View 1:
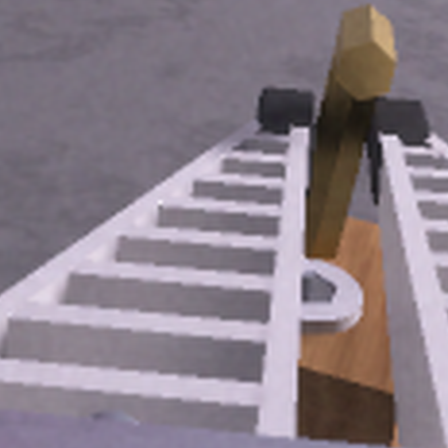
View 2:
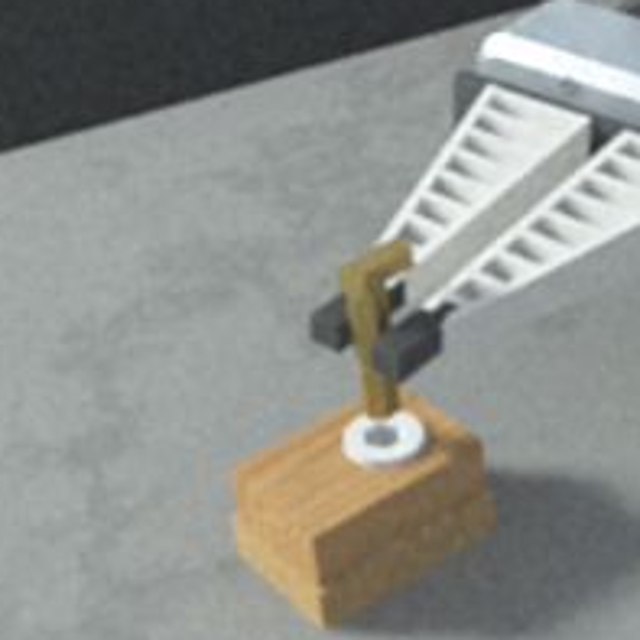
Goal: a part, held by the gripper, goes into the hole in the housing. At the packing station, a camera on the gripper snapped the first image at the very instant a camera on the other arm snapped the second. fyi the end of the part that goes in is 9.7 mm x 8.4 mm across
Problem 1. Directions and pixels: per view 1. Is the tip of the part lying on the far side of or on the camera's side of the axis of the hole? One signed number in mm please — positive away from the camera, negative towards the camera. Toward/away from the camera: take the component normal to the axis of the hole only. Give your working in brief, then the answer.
View 1: bottom at (311, 246), hole at (305, 286)
View 2: bottom at (381, 412), hole at (383, 435)
Let g be the gap along the axis, d the offset away from view 1's camera, and s the offset to the right in view 1
s ≈ -0.1 mm
In view 1 it looks 6.1 mm out along the axis: 0.88 g + 0.47 d = 6.1
In view 2 it looks 5.4 mm out along the axis: 0.79 g - 0.42 d + 0.45 s = 5.4
Solving: g = 6.9 mm, d = 0.0 mm
Answer: 0.0
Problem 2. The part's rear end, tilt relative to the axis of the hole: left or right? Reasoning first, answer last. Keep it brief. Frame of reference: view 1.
Bottom at (311, 246)
30 mm back along its center line: (354, 79)
If it were straight, that would be at (336, 70)
The difference has a component of 19.1 px right
At about 5.97 px/mm, that's 19.1 / 5.97 = 3.2 mm
Its rear end leans asin(3.2 / 30) = 6° that way, so its bottom points left
Answer: Right
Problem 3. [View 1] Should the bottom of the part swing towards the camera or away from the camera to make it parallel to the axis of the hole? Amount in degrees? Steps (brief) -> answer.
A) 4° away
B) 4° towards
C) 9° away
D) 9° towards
If it were straight, the part would be seen about 64° from end-on
It's seen about 60° from end-on
Its rear end leans 64 - 60 = 4° towards the camera, so its bottom points away from the camera
Answer: B
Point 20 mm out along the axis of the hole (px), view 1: (322, 169)
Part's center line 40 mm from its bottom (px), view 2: (363, 260)
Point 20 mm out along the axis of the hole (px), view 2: (376, 368)
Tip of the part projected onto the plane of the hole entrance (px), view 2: (383, 435)
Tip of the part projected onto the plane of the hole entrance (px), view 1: (305, 286)
